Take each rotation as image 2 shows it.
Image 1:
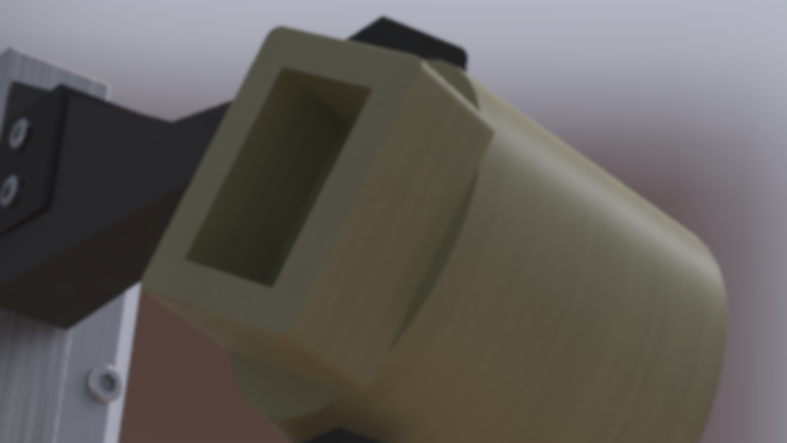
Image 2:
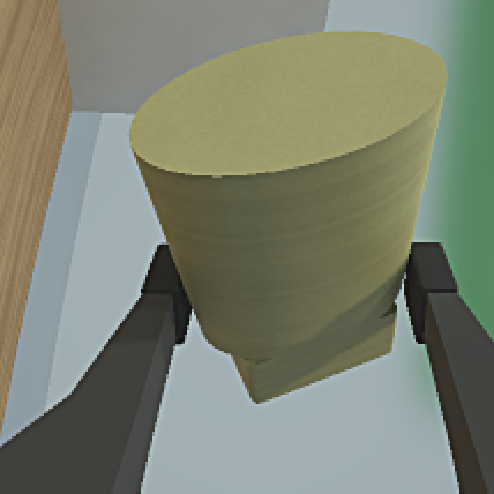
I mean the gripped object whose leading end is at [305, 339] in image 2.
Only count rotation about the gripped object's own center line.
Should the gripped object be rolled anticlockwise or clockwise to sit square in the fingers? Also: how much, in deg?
23° clockwise
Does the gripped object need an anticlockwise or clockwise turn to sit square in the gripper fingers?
clockwise
